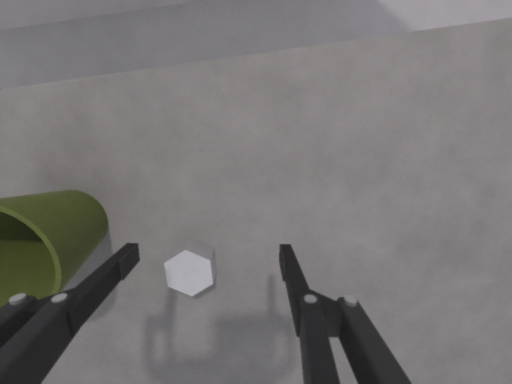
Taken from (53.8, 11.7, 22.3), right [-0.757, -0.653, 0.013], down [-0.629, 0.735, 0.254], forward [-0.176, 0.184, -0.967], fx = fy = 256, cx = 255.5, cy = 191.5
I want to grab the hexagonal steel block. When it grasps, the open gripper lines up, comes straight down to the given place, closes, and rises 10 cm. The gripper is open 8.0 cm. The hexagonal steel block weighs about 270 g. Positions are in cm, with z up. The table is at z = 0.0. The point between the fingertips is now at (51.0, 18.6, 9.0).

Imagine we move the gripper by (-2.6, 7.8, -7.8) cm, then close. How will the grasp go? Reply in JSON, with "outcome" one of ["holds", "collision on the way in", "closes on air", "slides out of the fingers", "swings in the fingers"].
{"outcome": "slides out of the fingers"}

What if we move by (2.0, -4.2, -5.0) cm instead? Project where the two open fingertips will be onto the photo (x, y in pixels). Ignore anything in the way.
(179, 160) and (291, 162)

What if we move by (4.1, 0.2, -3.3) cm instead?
(107, 193) and (227, 194)

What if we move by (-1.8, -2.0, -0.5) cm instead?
(187, 242) and (322, 243)

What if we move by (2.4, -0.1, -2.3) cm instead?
(123, 210) and (248, 212)
